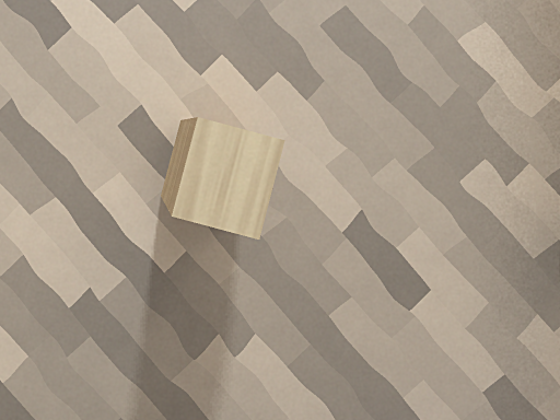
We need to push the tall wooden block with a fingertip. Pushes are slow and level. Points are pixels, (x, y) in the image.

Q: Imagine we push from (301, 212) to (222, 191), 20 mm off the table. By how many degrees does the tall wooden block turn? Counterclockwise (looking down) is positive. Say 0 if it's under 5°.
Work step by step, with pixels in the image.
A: In the image, it goes mostly left.
The center of mass is at (214, 171). Projected to the push's height, it's at (210, 169).
The push's line passes below the center of mass.
Pushing left, below the center of mass, turns it clockwise.
Answer: -15
